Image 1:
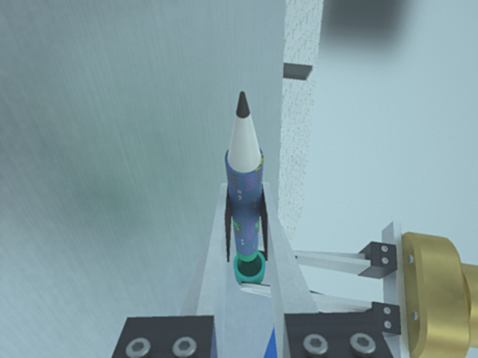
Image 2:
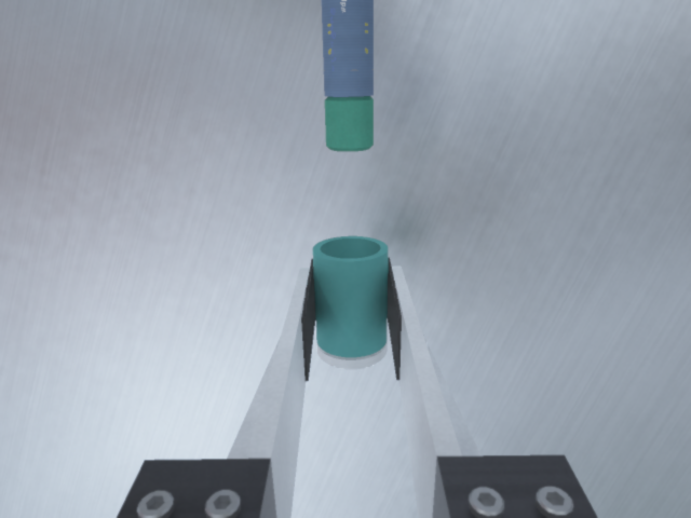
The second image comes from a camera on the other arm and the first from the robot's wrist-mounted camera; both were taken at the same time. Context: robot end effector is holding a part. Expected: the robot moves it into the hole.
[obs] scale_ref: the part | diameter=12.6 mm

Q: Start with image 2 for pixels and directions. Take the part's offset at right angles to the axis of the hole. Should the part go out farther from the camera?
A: No

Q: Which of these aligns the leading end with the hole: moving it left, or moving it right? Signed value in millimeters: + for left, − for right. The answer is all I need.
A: 0

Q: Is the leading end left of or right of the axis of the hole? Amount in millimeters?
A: 0 mm
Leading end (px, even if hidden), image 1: [247, 251]
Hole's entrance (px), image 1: [249, 263]
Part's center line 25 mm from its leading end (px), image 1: [246, 237]
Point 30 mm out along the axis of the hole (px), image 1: [249, 250]
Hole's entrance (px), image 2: [350, 247]
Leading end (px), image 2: [349, 148]
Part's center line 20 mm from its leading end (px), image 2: [348, 67]
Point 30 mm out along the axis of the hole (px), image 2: [348, 139]
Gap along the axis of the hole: 27 mm
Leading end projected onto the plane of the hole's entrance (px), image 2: [351, 246]
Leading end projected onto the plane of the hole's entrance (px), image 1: [247, 263]
